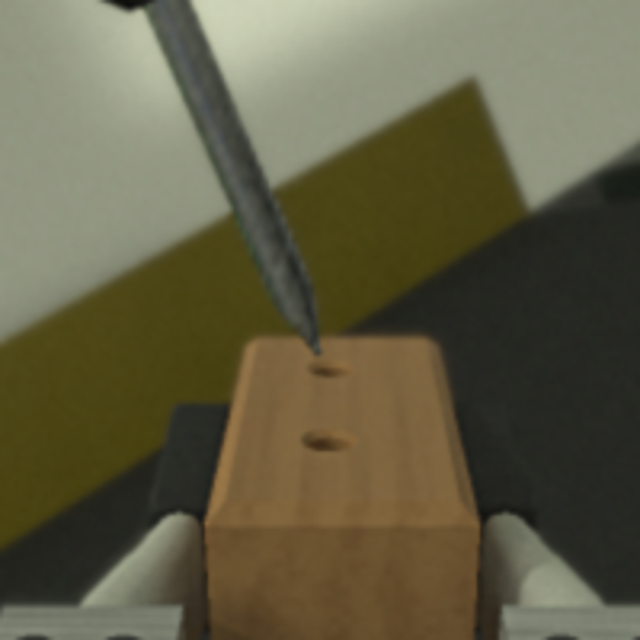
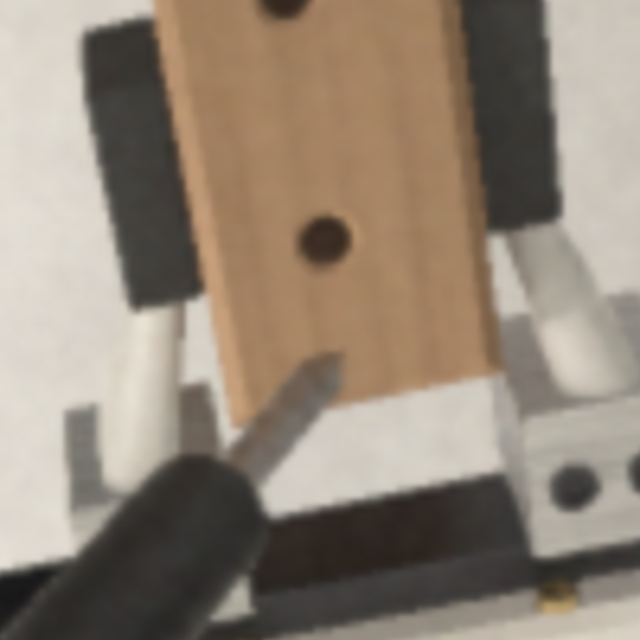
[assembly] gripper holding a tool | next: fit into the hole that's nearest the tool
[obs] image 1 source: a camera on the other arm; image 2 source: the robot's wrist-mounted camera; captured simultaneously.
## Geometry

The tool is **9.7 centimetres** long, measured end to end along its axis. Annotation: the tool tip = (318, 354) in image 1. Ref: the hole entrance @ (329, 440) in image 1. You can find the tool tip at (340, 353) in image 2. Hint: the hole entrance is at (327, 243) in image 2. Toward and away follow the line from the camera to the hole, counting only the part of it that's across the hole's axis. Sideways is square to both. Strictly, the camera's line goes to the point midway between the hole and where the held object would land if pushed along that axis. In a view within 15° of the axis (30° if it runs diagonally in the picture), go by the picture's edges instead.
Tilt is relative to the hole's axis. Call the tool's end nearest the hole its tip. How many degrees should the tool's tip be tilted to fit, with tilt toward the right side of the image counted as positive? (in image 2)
-22°

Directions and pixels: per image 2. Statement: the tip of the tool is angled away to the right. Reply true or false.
true

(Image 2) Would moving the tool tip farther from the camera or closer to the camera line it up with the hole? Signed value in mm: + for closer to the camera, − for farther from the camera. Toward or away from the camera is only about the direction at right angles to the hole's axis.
6.6

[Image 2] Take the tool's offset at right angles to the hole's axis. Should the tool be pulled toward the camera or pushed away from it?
pulled
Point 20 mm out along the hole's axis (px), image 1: (328, 263)
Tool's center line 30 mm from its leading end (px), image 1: (193, 65)
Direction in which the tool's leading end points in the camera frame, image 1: [0.38, 0.85, 0.38]
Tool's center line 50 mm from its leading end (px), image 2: (149, 580)
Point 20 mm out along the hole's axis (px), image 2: (347, 304)
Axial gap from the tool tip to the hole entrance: 12.4 mm
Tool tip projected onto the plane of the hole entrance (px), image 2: (328, 313)
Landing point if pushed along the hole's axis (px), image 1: (319, 465)

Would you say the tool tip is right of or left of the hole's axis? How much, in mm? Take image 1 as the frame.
Left, 1.1 mm

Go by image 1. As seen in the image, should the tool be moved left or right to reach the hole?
Right
